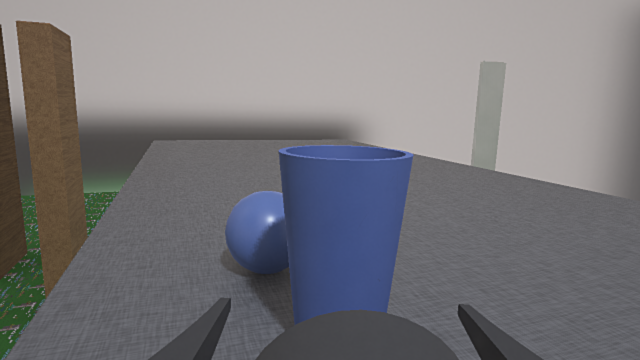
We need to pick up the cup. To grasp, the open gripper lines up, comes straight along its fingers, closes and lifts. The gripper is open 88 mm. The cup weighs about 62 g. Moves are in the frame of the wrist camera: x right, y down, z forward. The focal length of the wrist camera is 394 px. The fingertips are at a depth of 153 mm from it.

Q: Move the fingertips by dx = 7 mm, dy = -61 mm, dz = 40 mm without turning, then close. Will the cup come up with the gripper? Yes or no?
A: Yes
